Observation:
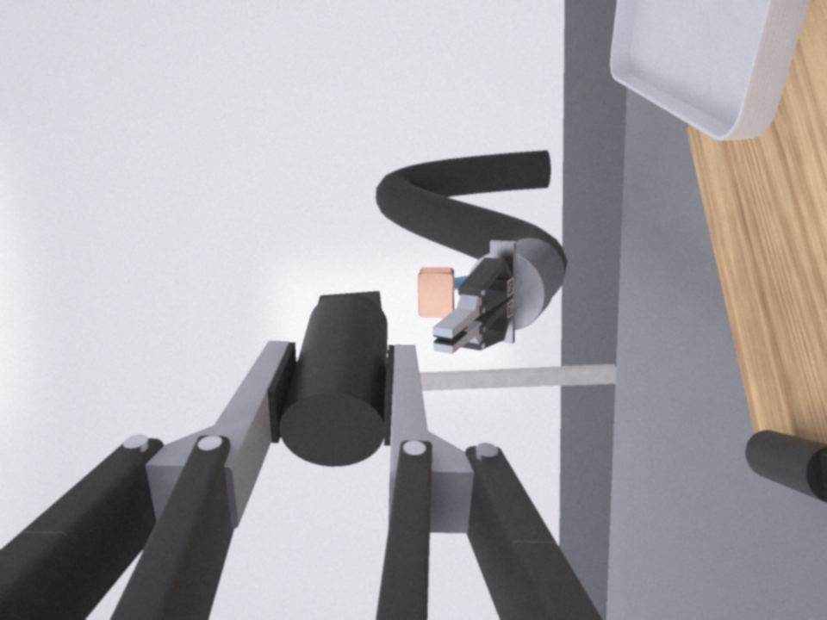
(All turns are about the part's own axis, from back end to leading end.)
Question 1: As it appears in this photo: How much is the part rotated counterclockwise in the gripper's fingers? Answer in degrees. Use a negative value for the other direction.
7
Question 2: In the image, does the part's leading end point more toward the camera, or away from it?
Away
